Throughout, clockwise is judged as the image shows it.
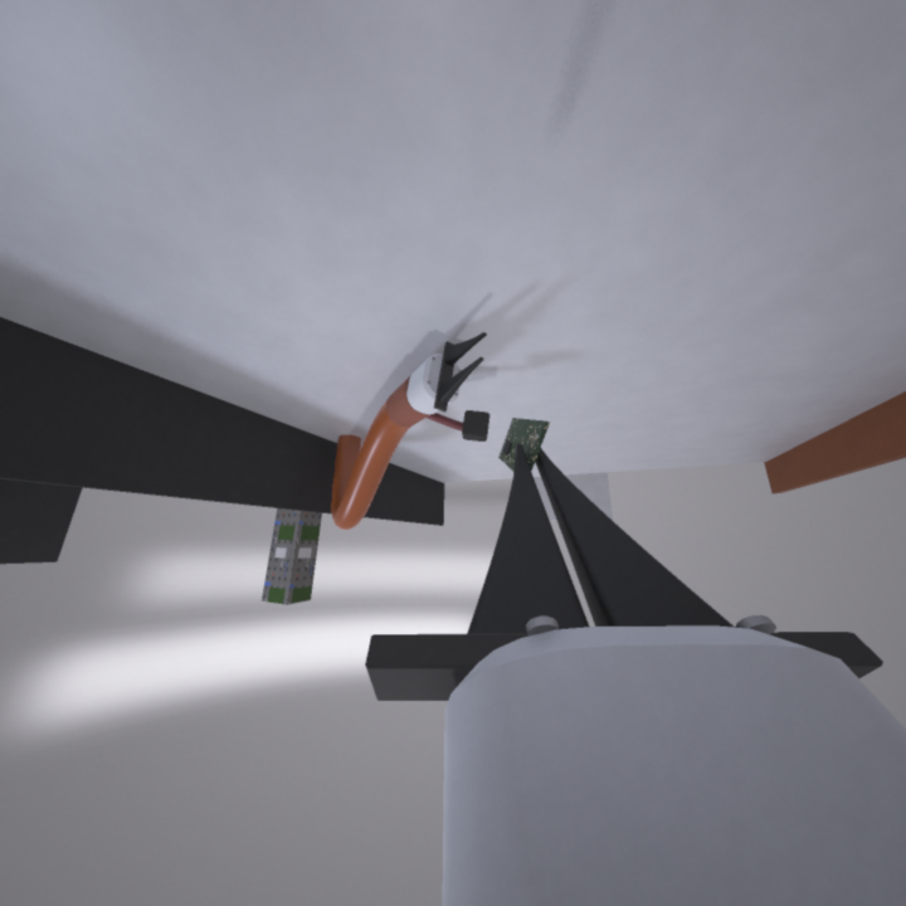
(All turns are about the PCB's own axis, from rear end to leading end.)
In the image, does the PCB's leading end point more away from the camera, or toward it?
Away
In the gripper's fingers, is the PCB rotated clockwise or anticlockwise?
Clockwise
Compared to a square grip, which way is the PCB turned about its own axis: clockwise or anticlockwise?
Clockwise
